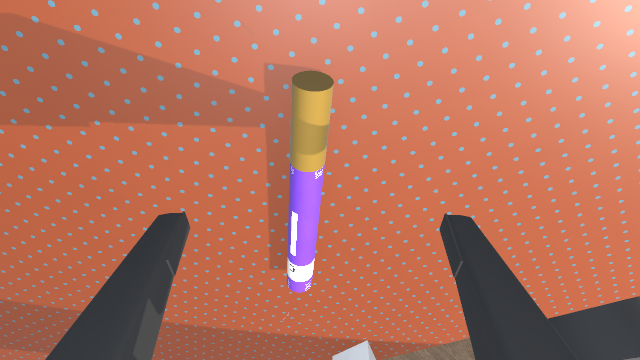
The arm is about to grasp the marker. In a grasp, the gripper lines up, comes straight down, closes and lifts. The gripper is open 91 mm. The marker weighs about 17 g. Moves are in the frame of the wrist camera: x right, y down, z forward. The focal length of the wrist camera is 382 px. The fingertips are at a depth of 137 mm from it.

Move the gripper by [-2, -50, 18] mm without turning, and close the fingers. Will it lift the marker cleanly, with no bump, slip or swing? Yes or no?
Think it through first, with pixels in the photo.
Open fingertips: [198, 90] and [422, 93]
Their height above the table: 4 mm
Way in: clear.
The fingers overlap it by 12 mm from their tips.
Width at the pads: 16 mm
Once gripped, the pads press on it head-on.
Weight: about 17 g
Center of mass: [304, 204], 62 mm horizontally from the middle of where it's gripped
The pads can hold that.
Answer: Yes

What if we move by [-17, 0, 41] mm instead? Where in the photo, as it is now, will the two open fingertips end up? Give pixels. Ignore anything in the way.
[182, 210] and [378, 211]

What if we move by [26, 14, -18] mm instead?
[252, 272] and [544, 273]
